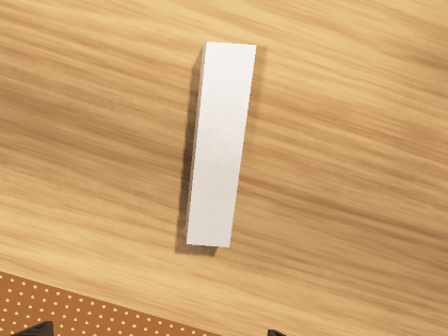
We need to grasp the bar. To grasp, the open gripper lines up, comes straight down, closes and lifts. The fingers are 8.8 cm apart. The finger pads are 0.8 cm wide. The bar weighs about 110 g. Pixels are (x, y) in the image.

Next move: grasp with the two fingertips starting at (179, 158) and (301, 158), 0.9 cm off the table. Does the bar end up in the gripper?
Yes
